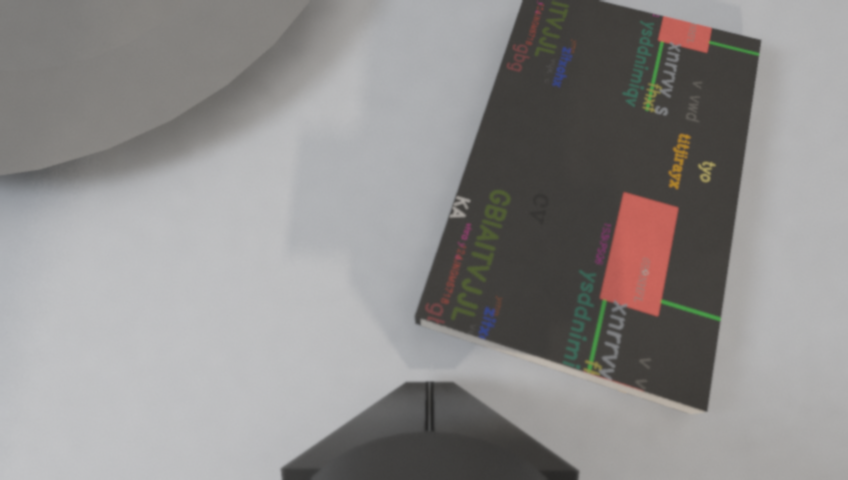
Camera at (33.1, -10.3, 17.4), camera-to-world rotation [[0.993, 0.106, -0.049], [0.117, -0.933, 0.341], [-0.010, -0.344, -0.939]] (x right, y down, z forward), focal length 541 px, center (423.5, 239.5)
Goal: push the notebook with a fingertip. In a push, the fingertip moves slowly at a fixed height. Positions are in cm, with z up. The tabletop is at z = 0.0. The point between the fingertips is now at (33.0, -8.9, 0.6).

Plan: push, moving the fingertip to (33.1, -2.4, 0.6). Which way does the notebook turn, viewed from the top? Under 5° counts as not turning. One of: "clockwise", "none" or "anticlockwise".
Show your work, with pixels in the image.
The push goes from (429, 388) to (453, 194).
In the image, it goes mostly up.
The center of mass is at (599, 173).
The push's line passes left of the center of mass.
Pushing up, left of the center of mass, turns it clockwise.
Answer: clockwise
